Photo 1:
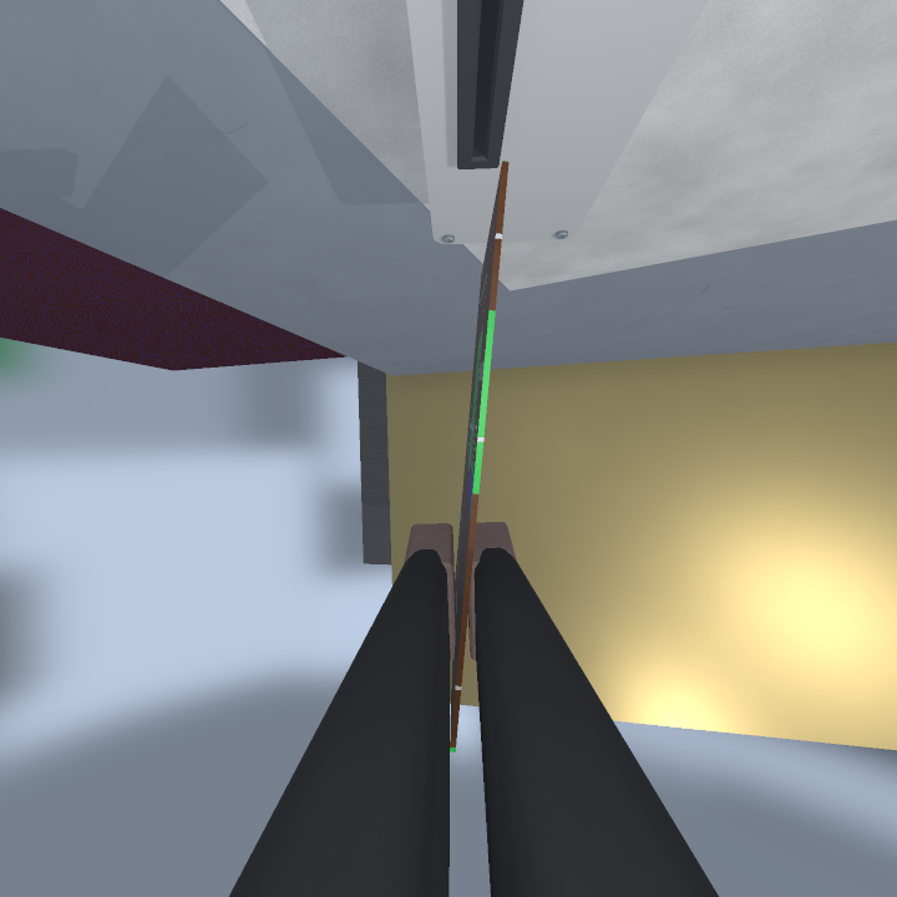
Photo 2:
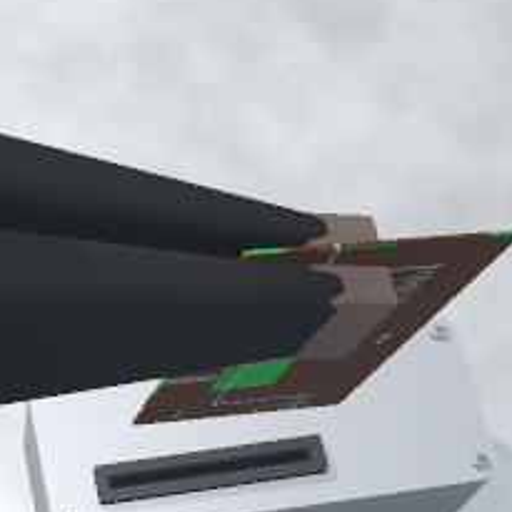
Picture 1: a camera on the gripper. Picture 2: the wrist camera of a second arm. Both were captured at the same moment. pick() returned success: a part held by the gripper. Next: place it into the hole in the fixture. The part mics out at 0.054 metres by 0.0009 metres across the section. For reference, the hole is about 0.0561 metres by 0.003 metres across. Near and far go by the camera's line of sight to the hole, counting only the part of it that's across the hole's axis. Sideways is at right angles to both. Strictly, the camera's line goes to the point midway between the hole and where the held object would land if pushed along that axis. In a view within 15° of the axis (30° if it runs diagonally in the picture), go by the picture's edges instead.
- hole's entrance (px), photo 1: (486,64)
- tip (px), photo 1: (490,235)
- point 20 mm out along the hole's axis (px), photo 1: (488,169)
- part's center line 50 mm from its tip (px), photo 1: (468,489)
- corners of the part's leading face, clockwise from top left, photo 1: (501,165), (507,166), (485,273), (481,273)
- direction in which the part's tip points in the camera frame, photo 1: [0.08, -0.99, -0.11]
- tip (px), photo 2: (236,413)
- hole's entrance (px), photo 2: (211,467)
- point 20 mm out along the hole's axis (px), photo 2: (225,435)
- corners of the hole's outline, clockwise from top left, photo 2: (110,477), (309,448), (312,458), (112,487)
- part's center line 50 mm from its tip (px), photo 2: (312,327)
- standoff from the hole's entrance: 32.5 mm
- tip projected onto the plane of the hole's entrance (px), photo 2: (213,467)
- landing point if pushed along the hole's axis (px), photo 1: (485,66)
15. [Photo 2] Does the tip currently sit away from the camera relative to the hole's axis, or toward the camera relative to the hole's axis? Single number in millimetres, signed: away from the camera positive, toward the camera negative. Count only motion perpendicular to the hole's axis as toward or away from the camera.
0.3
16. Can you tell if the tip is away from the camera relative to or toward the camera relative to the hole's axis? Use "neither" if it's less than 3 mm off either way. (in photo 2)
neither
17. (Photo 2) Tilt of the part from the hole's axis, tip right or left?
left
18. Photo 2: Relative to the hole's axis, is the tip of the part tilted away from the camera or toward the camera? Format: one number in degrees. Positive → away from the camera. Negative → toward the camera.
2.1
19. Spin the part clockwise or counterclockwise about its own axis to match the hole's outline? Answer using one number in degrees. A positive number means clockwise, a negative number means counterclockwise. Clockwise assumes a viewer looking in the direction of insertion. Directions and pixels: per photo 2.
0.0
